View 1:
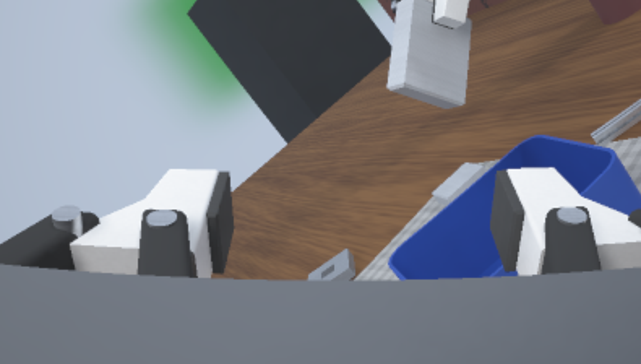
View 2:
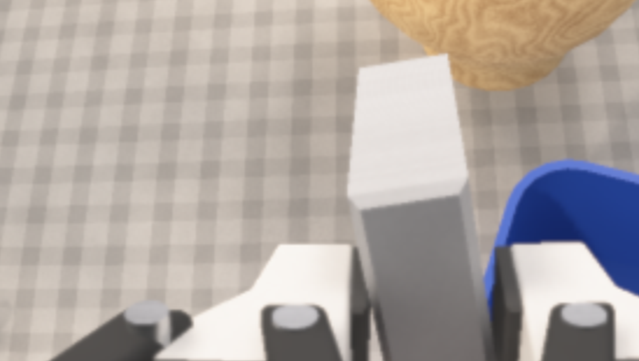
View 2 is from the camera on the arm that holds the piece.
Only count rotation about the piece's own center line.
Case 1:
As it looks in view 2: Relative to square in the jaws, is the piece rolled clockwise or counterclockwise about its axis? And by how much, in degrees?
10° counterclockwise

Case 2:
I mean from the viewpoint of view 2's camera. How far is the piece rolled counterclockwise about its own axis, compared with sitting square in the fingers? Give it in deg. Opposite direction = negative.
10
